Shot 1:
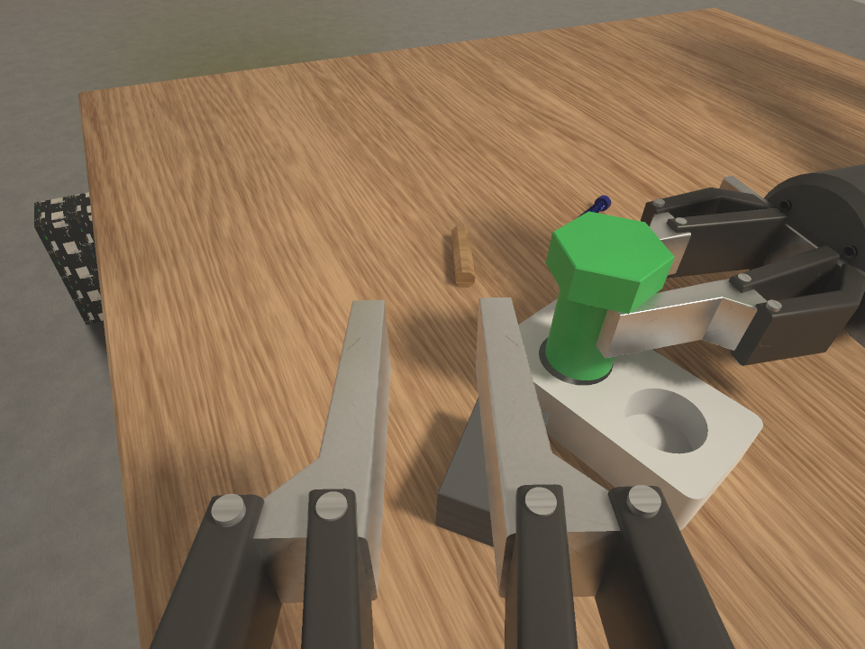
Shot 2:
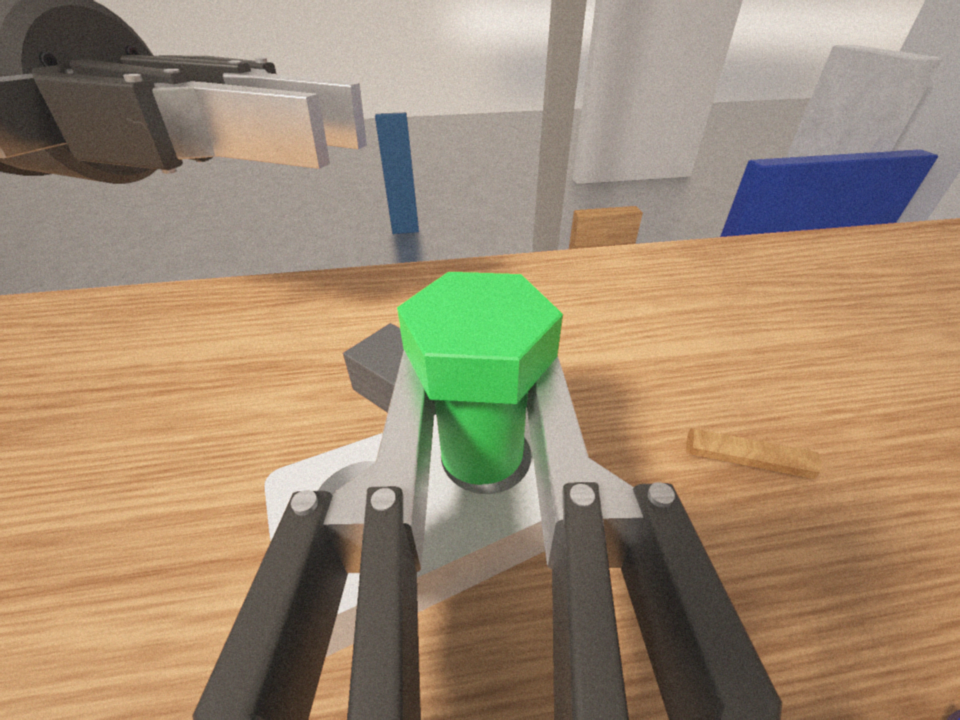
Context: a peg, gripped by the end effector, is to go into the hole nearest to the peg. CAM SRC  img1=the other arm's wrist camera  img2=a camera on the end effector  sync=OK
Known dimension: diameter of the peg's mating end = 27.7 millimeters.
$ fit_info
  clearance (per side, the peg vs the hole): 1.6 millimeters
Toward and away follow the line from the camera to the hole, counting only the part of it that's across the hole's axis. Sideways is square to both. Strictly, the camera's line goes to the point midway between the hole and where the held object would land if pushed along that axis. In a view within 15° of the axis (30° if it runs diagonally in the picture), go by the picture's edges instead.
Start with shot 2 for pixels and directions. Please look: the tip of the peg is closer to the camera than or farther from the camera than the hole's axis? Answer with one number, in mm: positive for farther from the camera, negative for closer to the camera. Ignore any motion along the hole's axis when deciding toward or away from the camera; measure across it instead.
-0.1
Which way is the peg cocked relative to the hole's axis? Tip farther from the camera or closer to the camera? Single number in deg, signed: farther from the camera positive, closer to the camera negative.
0
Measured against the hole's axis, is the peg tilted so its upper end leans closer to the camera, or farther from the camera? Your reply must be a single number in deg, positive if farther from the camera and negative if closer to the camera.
0
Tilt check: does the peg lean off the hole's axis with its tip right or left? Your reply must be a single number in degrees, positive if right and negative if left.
0
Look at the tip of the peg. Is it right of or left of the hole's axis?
Left
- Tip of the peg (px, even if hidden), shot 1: [578, 357]
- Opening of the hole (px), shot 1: [575, 357]
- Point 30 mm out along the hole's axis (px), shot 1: [591, 303]
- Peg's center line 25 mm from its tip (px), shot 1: [591, 313]
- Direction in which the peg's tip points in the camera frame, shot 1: [-0.03, 0.72, 0.69]
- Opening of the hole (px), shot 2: [486, 453]
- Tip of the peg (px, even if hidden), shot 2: [481, 451]
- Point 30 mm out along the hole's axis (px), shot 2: [486, 391]
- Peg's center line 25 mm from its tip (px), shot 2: [480, 400]
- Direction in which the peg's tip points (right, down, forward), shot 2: [0.02, 0.75, 0.66]
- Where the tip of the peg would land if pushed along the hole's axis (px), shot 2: [481, 454]
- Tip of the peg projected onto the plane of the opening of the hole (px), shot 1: [577, 359]
